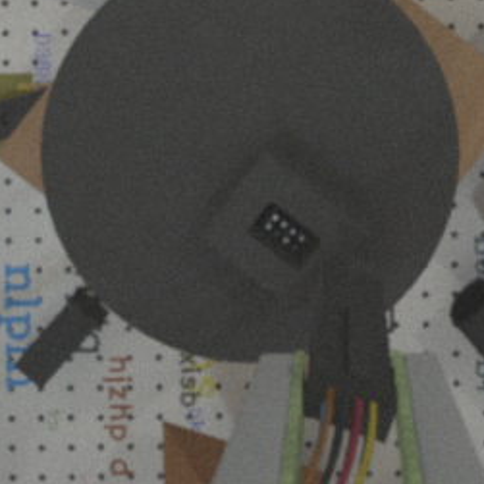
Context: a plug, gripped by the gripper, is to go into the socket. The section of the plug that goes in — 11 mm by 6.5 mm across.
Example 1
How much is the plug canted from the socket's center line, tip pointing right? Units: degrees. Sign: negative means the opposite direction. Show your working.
Tip at (348, 286)
20 mm back along its center line: (349, 369)
If it were straight, that would be at (351, 362)
The difference has a component of 1.4 px left
At about 6.97 px/mm, that's 1.4 / 6.97 = 0.2 mm
Its rear end leans asin(0.2 / 20) = 1° that way, so its tip points right
Answer: 1

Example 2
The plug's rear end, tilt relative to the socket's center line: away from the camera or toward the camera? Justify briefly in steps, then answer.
If it were straight, the plug would be seen about 28° from end-on
It's seen about 31° from end-on
Its rear end leans 31 - 28 = 3° away from the camera, so its tip points toward the camera
Answer: Away

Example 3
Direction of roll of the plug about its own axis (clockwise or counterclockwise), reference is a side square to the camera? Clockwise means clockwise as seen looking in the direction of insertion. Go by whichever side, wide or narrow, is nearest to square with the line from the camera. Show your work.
Across its tip, its midline runs from (319, 276) to (378, 297)
Square to the camera, that would run from (317, 286) to (380, 287)
So it's rolled about 20° clockwise
Answer: Clockwise

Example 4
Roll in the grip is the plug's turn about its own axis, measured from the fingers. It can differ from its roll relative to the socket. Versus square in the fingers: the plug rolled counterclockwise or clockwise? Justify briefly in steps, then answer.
Across its tip, its midline runs from (319, 276) to (378, 297)
Square in the fingers, that would run from (317, 287) to (380, 286)
So it's rolled about 20° clockwise
Answer: Clockwise

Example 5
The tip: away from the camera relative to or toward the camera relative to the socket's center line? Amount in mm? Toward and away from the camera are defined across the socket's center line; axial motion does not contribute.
Away, 7.4 mm

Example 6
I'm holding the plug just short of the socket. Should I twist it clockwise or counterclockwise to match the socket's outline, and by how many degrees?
Clockwise, 19 degrees.

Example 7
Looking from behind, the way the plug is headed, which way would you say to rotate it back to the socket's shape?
Clockwise.

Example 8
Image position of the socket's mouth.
(284, 236)

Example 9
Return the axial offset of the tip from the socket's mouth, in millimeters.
1.4 mm

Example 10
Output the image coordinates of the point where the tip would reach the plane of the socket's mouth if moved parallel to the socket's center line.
(348, 282)
